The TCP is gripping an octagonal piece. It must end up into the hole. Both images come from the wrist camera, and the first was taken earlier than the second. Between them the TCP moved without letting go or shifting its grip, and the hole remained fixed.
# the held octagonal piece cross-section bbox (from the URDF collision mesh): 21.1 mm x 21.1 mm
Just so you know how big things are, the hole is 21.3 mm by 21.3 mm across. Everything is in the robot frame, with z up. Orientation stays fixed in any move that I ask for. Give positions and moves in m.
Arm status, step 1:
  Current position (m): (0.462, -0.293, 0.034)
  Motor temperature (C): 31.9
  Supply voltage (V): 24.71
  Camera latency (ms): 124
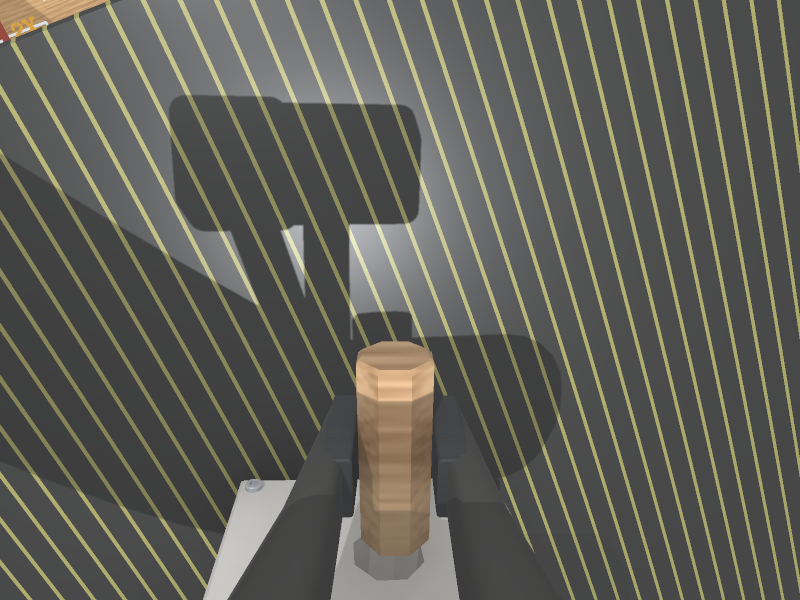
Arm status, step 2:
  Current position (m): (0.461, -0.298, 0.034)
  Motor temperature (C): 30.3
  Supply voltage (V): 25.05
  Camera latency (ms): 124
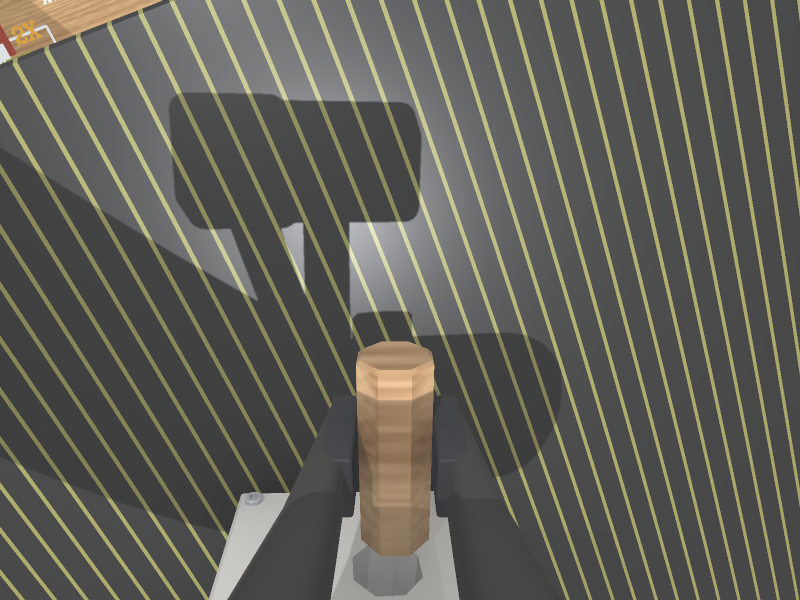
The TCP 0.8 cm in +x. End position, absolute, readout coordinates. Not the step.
(0.469, -0.298, 0.034)
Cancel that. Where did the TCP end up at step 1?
(0.462, -0.293, 0.034)
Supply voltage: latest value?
25.05 V
